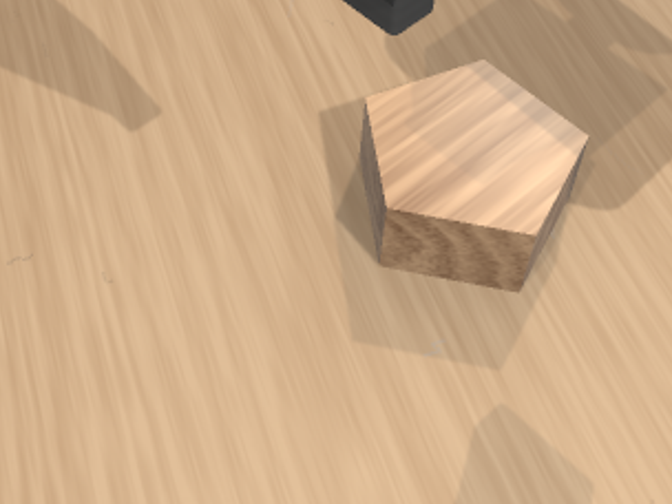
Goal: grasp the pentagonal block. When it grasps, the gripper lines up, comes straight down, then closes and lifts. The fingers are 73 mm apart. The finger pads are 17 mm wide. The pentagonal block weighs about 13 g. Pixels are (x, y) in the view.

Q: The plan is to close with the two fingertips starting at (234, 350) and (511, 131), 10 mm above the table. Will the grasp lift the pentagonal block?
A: No
